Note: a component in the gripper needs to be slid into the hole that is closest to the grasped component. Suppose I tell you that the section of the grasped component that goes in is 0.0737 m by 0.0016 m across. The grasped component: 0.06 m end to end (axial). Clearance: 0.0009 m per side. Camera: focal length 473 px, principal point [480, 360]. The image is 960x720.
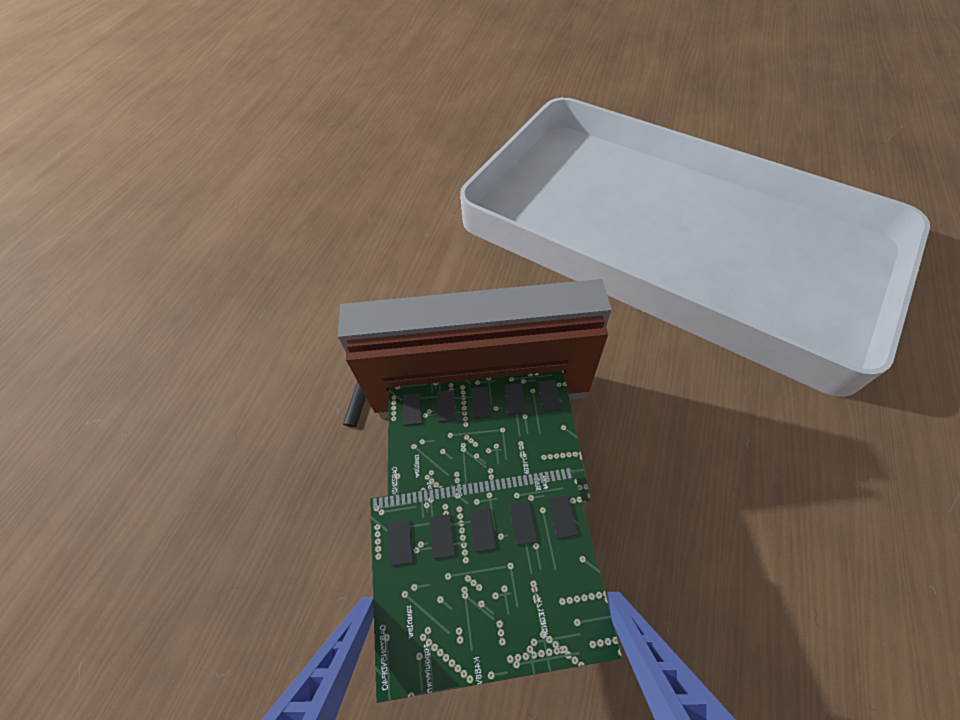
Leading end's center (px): [472, 482]
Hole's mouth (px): [475, 371]
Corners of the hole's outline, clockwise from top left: [381, 378], [568, 359], [567, 364], [383, 382]
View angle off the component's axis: 74°
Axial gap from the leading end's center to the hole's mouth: 45 mm
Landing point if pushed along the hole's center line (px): [463, 375]
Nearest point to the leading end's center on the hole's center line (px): [485, 479]
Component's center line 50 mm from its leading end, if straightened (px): [485, 643]
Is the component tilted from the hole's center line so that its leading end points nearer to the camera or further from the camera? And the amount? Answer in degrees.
Nearer, 1°
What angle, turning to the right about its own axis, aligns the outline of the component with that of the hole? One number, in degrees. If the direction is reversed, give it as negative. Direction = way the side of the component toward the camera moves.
-1
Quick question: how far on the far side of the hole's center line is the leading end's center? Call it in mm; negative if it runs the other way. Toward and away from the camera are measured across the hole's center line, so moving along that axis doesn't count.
3
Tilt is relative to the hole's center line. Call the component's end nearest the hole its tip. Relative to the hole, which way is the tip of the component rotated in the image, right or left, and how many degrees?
Left, 3 degrees
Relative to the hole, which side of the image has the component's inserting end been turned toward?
Left
